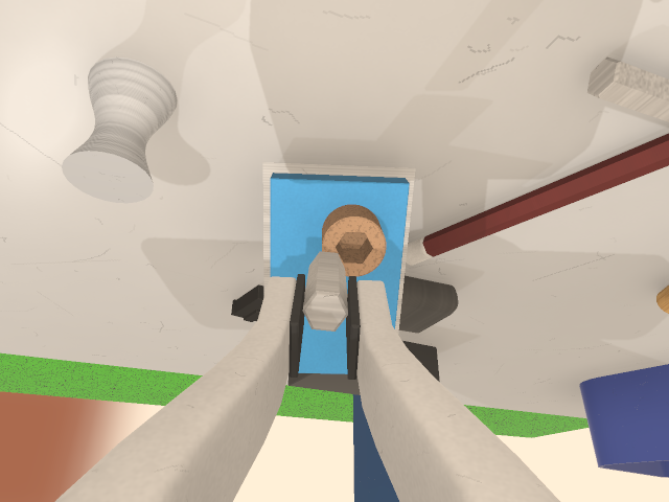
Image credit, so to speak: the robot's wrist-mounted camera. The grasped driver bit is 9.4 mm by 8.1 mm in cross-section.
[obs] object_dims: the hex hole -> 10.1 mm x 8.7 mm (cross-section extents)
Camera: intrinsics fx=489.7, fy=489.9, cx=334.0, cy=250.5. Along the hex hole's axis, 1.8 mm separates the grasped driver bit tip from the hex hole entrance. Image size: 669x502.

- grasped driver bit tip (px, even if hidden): (327, 266)
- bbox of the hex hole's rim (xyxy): [336, 231, 372, 263]
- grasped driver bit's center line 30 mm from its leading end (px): (325, 305)
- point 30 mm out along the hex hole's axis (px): (363, 298)
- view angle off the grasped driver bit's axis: 15.4°
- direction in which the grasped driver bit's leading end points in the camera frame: [0.00, -0.23, 0.97]
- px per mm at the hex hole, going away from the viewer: 3.5
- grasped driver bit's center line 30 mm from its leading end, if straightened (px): (329, 322)
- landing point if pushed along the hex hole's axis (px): (327, 263)

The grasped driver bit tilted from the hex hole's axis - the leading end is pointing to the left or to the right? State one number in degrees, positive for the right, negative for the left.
0.6

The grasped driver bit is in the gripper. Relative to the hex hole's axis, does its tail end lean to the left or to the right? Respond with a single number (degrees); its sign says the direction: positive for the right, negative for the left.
-0.6

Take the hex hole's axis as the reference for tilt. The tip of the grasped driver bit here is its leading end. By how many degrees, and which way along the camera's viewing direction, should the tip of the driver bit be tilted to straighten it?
7.1° toward the camera

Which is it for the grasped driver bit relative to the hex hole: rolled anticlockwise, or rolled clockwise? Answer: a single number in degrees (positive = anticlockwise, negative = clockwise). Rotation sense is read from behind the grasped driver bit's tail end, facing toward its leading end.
-3.6

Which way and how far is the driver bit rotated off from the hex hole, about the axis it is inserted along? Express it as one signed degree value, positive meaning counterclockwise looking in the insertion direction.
-3.6°

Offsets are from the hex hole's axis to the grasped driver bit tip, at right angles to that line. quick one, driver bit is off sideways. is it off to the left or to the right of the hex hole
to the left

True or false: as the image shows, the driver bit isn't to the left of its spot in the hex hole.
False

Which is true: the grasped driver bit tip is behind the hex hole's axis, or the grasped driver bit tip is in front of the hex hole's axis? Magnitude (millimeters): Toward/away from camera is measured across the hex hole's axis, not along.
behind, 3.7 mm

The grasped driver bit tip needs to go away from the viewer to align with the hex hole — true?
no
